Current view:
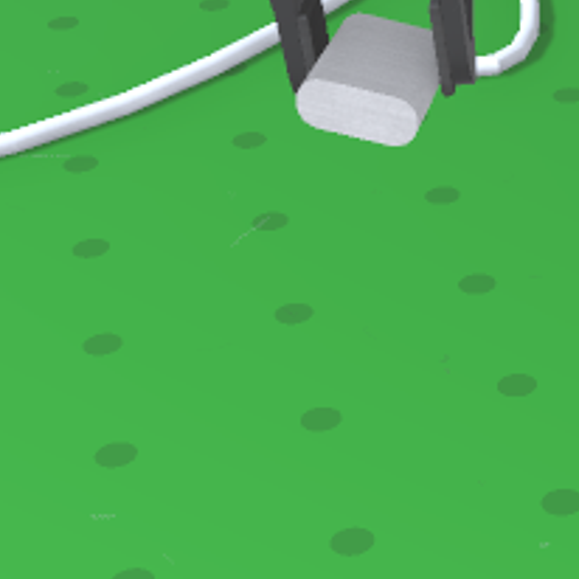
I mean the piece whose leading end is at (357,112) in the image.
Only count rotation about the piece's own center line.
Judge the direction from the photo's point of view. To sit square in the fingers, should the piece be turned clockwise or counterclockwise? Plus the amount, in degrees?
Counterclockwise, 17°
